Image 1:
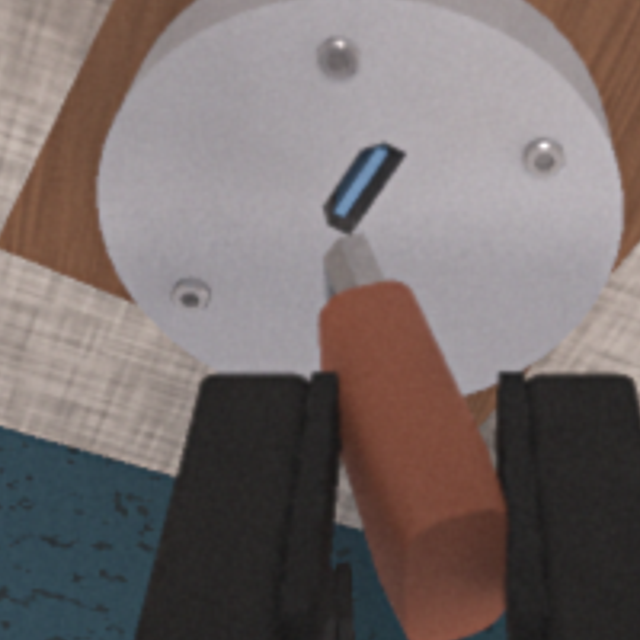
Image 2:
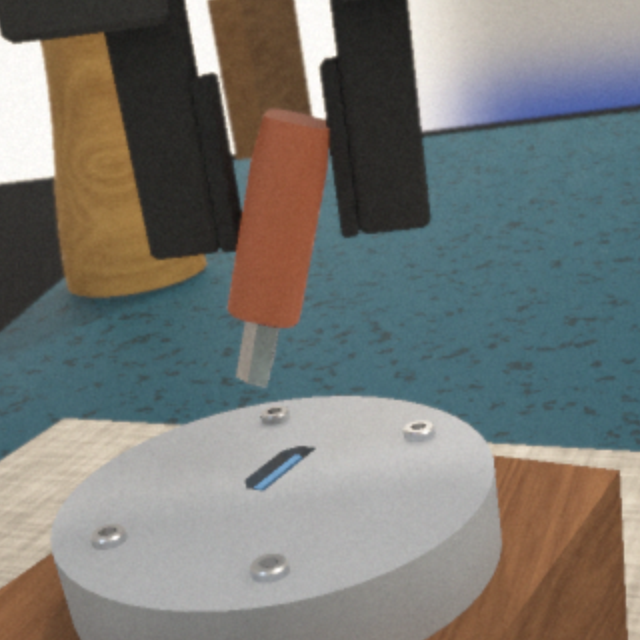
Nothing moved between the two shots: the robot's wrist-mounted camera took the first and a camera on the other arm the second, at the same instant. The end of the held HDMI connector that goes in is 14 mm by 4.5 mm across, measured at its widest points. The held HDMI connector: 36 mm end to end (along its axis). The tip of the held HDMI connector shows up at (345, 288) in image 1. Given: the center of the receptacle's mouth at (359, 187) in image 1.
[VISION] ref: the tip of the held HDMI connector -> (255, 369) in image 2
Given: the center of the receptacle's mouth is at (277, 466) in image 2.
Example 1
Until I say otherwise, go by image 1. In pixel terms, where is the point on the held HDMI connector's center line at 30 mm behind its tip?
(435, 520)
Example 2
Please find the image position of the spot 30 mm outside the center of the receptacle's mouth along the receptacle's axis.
(336, 385)
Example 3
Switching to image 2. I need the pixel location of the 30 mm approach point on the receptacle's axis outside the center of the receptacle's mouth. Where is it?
(240, 275)
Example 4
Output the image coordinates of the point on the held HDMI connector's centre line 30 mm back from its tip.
(291, 160)
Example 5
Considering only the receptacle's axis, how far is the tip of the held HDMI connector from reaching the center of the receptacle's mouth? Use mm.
16.2 mm
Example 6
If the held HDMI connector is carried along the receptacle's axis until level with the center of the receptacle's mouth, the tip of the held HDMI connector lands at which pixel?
(274, 469)
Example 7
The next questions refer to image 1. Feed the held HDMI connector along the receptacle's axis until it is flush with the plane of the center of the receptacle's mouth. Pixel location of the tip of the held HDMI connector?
(356, 192)
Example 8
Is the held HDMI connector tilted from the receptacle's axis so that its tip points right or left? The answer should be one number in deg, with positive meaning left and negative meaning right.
19
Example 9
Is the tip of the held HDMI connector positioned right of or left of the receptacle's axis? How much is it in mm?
Left, 0.3 mm
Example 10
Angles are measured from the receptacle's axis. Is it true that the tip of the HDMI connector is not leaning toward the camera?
Yes
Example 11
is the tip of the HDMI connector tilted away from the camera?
yes
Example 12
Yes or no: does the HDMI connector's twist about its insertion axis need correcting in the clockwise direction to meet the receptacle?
Yes
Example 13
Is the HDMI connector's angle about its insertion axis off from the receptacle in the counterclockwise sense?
Yes.
